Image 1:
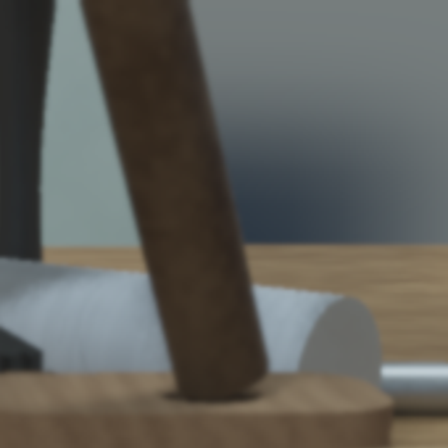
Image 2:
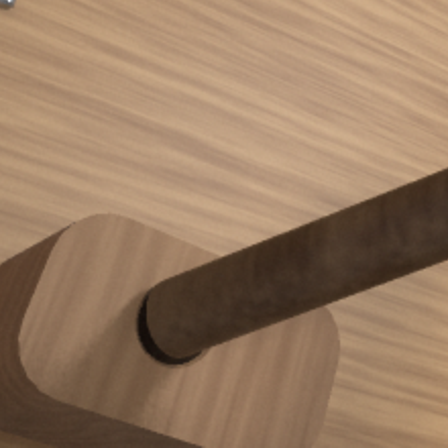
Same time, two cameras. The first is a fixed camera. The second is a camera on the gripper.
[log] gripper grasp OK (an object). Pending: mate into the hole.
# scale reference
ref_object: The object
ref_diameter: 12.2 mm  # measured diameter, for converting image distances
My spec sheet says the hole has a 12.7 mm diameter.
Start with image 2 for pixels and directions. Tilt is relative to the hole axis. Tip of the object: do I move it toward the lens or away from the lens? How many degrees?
Away from the lens, 21.8°
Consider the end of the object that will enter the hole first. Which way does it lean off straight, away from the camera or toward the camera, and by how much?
Toward the camera, 21.8°
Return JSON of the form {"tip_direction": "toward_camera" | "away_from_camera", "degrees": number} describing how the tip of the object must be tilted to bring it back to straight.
{"tip_direction": "away_from_camera", "degrees": 21.8}
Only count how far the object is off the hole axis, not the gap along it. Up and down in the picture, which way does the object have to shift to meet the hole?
Down
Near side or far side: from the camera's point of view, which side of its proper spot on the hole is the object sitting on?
Near side
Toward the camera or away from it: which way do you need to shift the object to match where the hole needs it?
Away
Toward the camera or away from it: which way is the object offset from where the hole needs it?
Toward
